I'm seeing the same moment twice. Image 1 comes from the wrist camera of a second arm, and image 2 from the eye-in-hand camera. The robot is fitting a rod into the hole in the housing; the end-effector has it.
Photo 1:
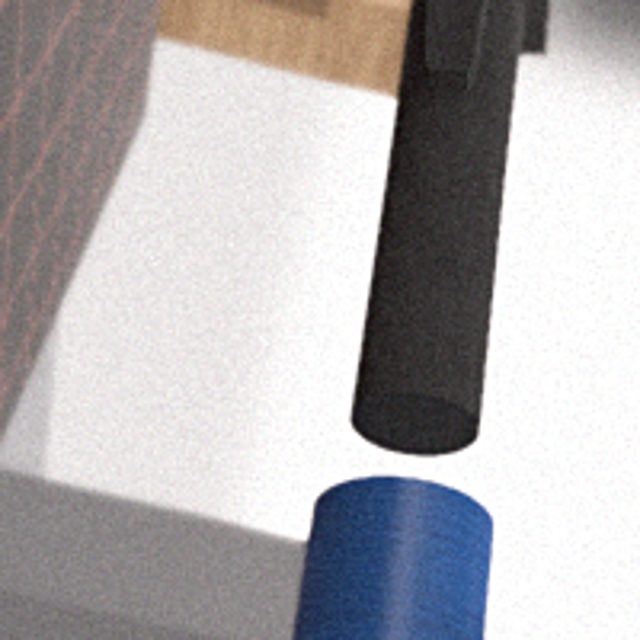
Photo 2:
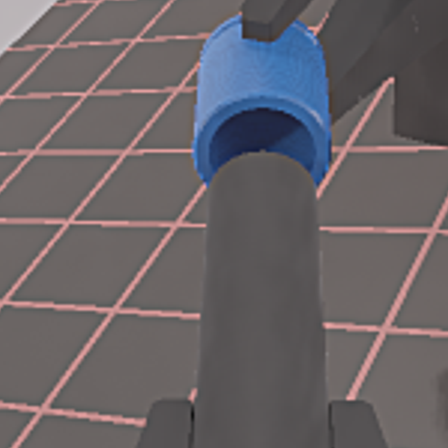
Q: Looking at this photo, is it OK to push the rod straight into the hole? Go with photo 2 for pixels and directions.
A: Yes. It's lined up and straight, so push it straight in.

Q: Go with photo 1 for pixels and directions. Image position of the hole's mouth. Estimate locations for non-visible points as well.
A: (403, 514)

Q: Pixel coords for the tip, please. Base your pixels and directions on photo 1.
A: (414, 427)

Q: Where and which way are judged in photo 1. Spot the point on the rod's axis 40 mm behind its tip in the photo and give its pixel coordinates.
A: (453, 116)

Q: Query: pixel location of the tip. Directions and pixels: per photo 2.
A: (262, 197)

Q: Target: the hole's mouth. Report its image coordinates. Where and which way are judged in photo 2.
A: (262, 154)

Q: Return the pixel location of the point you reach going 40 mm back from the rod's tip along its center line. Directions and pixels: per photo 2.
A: (261, 431)

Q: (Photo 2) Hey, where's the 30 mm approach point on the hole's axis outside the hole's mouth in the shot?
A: (262, 303)

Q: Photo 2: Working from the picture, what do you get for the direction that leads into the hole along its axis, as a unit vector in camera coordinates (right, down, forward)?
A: [0.05, -0.64, 0.77]

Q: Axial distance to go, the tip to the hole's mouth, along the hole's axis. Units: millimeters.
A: 9.7 mm

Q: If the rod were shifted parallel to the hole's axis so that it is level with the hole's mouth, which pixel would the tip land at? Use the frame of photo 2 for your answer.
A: (262, 154)

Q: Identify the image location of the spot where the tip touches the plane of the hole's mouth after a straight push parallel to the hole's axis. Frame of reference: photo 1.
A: (403, 514)
